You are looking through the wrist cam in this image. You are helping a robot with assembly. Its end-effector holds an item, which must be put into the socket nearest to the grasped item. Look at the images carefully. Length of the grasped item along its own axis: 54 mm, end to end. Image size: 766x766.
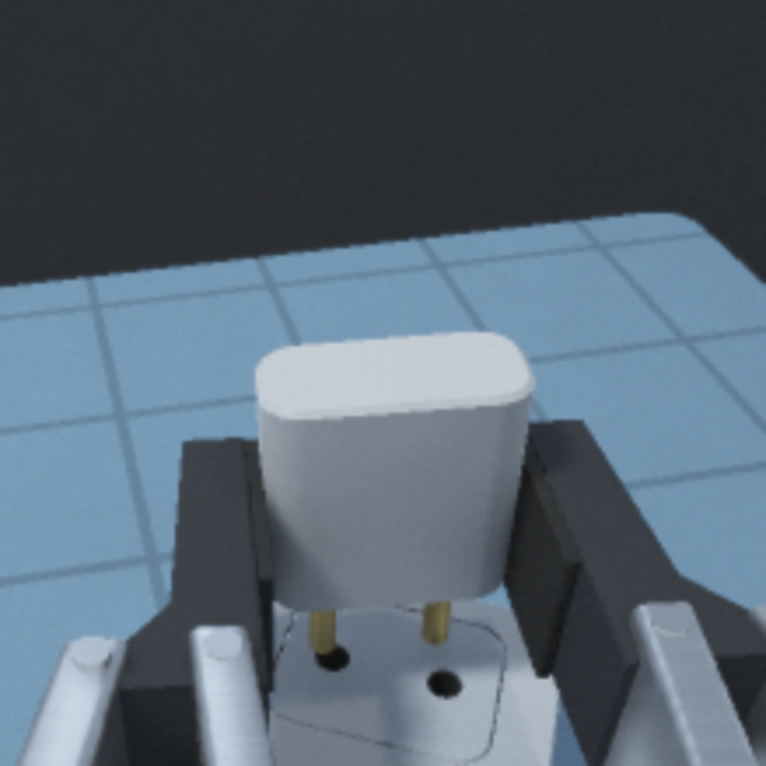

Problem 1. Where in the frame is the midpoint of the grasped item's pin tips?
[378, 642]

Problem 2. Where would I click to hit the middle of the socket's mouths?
[387, 670]

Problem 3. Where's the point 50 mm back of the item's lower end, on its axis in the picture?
[391, 392]

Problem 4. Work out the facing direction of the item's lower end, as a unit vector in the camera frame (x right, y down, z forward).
[0.07, 0.73, 0.68]

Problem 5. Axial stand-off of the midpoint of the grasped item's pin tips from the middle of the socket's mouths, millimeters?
1.7 mm

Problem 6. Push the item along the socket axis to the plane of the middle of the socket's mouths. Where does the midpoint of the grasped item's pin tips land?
[377, 648]

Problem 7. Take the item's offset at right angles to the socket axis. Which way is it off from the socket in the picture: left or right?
Left

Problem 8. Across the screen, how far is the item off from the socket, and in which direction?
2.3 mm to the left

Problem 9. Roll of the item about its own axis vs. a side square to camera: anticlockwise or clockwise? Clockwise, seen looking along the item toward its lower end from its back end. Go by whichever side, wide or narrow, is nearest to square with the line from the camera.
anticlockwise

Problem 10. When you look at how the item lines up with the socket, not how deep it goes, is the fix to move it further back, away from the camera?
No

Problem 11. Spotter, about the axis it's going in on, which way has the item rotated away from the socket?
Counterclockwise

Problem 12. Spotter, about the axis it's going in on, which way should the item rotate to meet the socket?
Clockwise

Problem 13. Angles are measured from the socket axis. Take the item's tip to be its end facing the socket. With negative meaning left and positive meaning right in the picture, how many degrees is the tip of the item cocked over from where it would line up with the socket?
4°

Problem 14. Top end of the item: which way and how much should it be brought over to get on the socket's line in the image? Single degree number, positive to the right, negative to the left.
4°

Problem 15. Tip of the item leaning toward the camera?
Yes

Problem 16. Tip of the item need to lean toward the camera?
No
